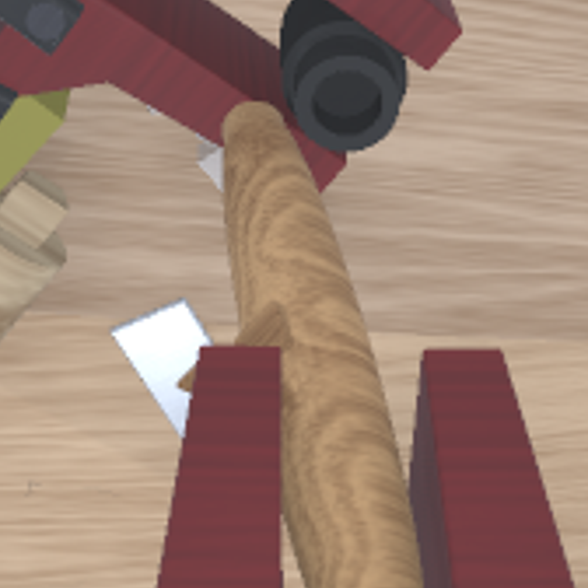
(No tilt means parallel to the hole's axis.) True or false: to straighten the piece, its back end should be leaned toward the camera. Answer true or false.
true

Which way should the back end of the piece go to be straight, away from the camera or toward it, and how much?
Toward the camera, 9 degrees.

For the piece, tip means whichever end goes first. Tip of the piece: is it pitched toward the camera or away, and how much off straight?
Toward, 9°

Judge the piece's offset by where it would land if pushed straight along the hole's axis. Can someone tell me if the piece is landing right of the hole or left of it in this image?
It's landing left of it.

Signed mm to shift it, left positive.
-11.0 mm

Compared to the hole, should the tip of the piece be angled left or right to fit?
Right.

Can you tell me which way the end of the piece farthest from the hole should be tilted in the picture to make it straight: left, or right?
Left
